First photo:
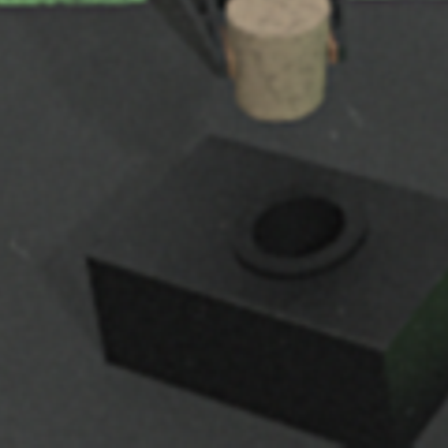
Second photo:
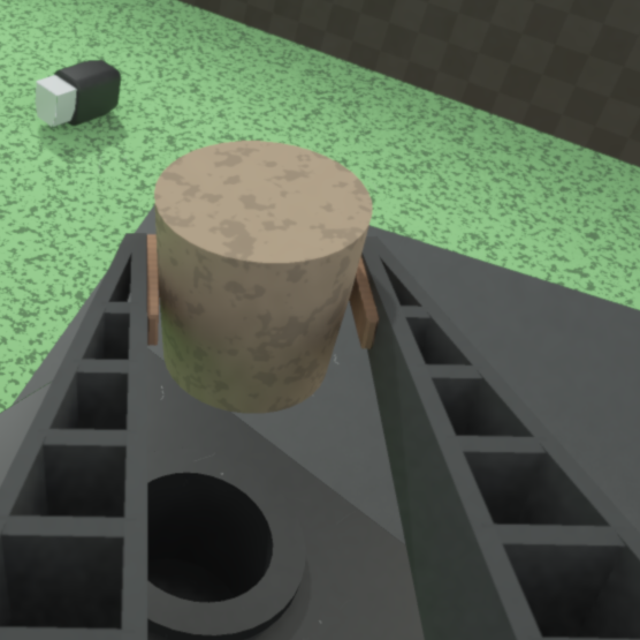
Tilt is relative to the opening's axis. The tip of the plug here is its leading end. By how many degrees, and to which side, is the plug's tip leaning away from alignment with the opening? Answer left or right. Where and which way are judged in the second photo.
6 degrees, right
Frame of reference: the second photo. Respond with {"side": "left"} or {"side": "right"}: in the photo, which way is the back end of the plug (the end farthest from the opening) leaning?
{"side": "left"}
